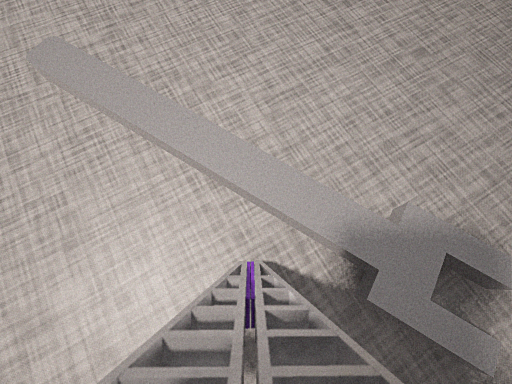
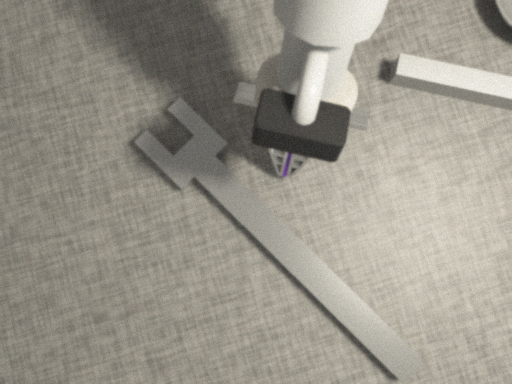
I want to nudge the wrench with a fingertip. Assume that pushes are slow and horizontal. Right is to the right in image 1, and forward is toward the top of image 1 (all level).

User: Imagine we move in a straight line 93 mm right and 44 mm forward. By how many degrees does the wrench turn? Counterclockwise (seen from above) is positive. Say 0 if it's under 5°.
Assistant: 20

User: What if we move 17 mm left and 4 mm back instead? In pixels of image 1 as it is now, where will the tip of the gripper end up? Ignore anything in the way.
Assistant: (215, 281)
